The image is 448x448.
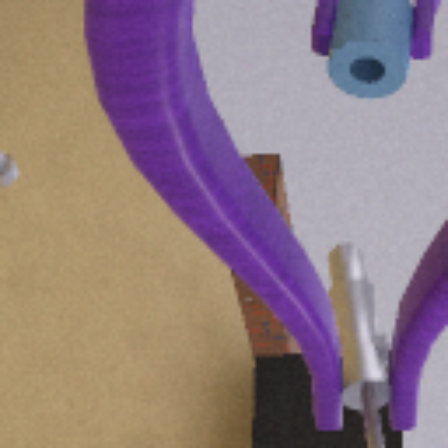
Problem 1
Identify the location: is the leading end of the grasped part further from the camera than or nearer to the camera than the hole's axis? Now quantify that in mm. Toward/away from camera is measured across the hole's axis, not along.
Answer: 2.0 mm further
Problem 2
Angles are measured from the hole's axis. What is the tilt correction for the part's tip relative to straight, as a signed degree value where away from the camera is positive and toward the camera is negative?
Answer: -4°
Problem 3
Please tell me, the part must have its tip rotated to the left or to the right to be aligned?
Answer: To the right.
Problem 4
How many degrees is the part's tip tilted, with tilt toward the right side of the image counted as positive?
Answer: -12°
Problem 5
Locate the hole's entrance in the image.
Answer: [367, 70]
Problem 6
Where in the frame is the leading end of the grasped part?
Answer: [345, 255]
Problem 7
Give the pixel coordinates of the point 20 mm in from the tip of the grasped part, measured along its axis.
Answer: [357, 332]
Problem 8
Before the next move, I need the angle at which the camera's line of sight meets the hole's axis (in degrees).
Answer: 38
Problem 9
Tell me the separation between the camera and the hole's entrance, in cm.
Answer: 24.5 cm
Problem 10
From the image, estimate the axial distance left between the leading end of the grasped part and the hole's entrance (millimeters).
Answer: 56.5
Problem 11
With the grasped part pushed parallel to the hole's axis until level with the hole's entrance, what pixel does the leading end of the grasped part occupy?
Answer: [368, 76]
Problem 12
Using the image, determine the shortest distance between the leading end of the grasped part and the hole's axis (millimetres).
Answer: 2.0
